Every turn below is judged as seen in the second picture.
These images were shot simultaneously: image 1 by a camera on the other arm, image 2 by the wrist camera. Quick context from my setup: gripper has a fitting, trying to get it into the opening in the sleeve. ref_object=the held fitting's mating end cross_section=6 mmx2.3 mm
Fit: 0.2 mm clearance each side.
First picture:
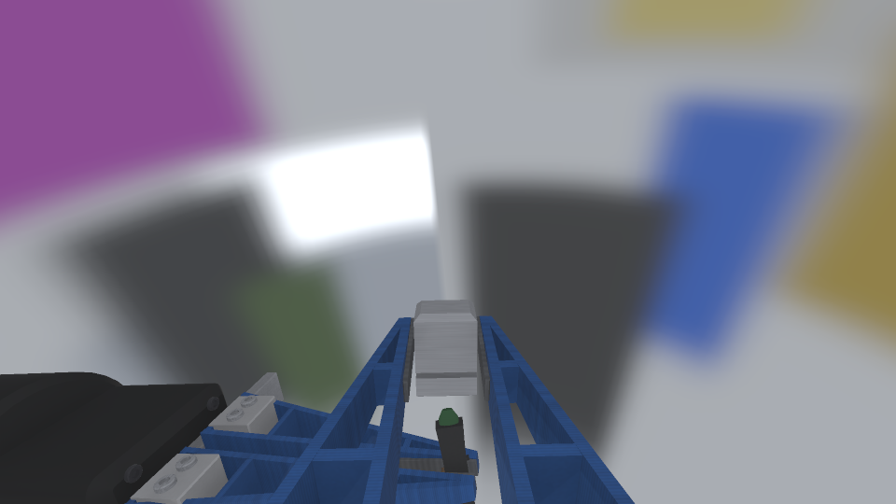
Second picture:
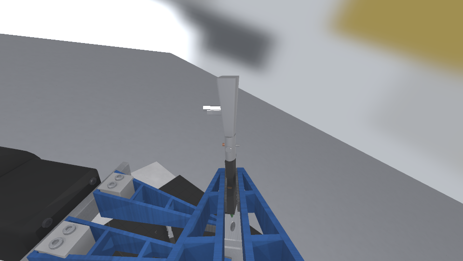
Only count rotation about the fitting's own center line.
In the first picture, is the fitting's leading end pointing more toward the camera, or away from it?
Toward
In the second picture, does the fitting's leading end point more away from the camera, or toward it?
Away
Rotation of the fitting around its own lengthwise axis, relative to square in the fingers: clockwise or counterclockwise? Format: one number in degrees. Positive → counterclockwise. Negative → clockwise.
-12
